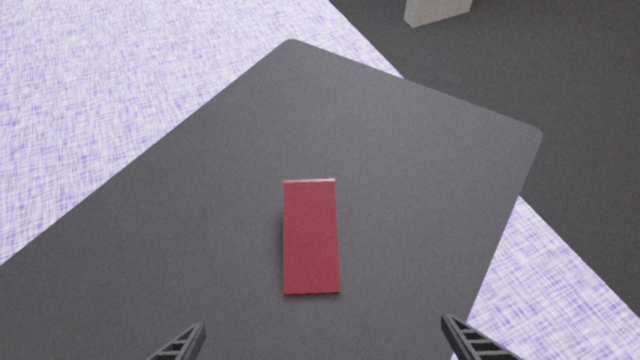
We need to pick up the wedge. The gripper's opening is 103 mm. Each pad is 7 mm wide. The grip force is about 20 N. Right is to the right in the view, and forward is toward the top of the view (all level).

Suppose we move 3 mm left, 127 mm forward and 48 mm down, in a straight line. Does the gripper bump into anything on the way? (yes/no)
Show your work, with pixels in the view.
Path of the gripper's tip: (323, 325) to (319, 169)
Height above the table: 61 mm to 12 mm
Nothing is in the way.
Answer: no
